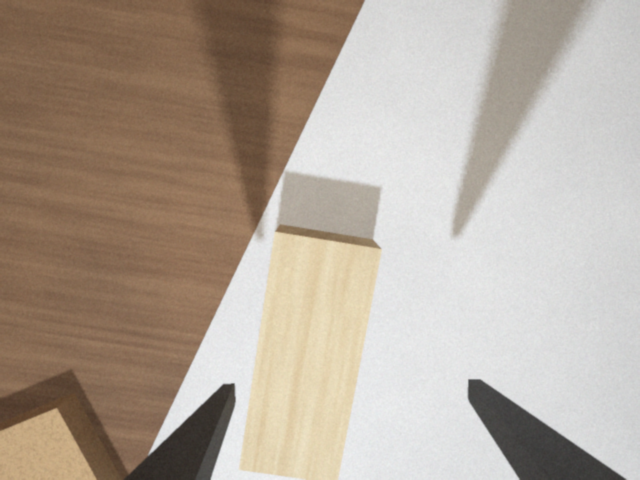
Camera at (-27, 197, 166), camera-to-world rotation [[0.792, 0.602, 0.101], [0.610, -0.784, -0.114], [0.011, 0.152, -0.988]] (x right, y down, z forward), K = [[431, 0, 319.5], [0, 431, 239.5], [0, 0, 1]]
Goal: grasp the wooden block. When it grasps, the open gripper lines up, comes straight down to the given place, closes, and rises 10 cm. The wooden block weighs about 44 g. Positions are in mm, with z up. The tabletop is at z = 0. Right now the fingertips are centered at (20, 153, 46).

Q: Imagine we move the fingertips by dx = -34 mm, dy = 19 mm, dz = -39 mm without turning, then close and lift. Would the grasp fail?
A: No.

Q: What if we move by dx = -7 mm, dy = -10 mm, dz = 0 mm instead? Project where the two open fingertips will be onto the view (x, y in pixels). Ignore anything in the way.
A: (196, 402) and (428, 398)

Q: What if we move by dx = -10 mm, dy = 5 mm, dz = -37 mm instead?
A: (239, 319) and (422, 316)

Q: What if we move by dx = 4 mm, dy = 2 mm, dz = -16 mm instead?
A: (256, 369) and (462, 366)
